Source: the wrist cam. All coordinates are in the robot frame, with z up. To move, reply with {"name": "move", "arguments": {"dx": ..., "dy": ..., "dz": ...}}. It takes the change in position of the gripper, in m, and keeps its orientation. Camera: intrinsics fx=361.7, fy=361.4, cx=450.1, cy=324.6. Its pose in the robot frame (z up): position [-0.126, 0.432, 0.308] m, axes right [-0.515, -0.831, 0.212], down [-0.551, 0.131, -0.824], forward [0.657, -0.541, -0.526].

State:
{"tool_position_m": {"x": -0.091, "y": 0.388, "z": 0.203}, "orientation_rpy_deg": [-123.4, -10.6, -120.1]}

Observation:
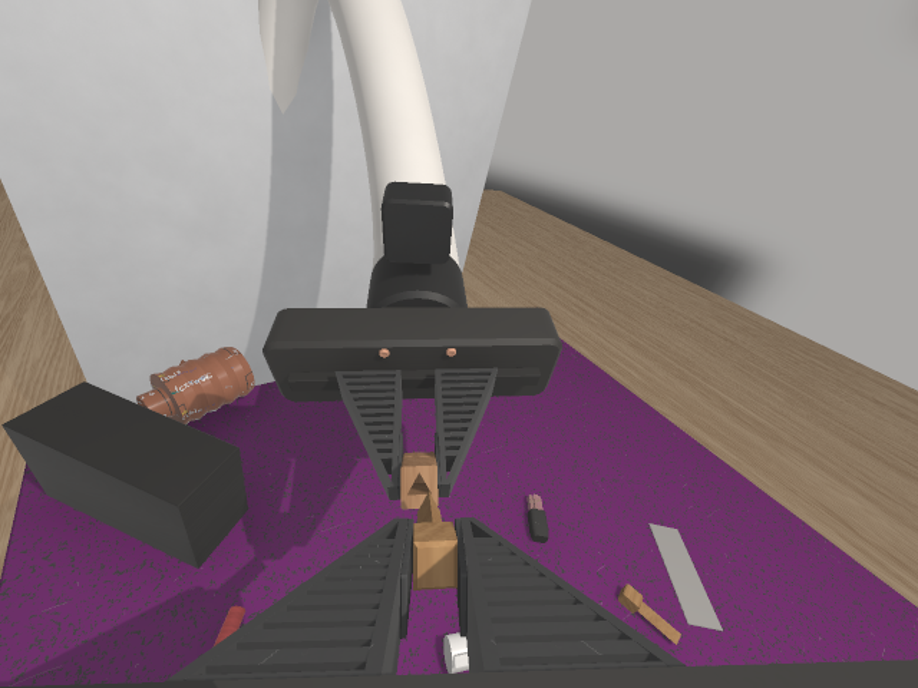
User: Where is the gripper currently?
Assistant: {"x": -0.091, "y": 0.388, "z": 0.203}

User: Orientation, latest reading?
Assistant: [-123.4, -10.6, -120.1]

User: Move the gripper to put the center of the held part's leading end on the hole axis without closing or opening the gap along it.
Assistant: {"name": "move", "arguments": {"dx": 0.003, "dy": 0.003, "dz": 0.001}}
